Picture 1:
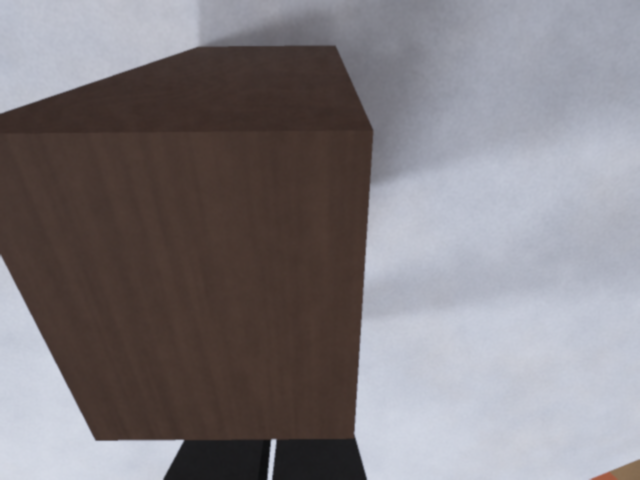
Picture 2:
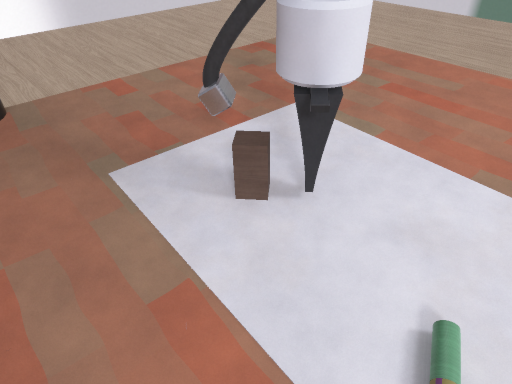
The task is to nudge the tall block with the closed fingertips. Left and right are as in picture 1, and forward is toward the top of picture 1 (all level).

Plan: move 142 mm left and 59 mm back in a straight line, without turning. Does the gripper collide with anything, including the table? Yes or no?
No
